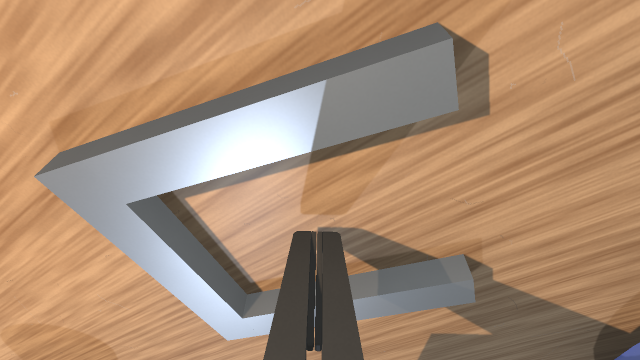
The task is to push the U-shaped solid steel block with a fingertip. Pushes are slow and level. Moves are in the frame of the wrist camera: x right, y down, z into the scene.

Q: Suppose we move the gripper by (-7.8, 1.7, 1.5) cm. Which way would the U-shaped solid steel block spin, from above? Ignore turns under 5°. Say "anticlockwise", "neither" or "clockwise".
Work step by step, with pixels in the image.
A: The push goes from (316, 234) to (119, 270).
In the image, it goes mostly left.
The center of mass is at (265, 244).
The push's line passes through the center of mass.
Pushing left, through the center of mass, slides it with almost no turn.
Answer: neither
